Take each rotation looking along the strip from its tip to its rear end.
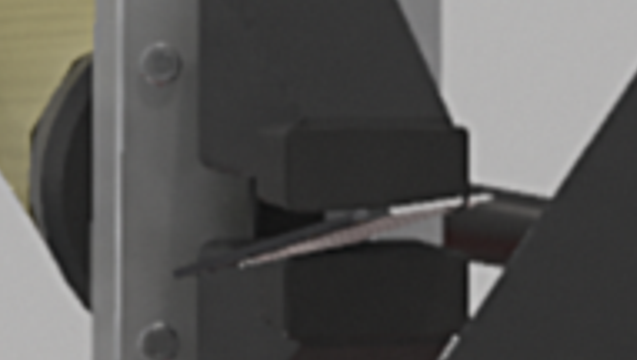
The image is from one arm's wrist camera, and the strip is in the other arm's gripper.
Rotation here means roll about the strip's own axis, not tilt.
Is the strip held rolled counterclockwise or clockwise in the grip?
counterclockwise
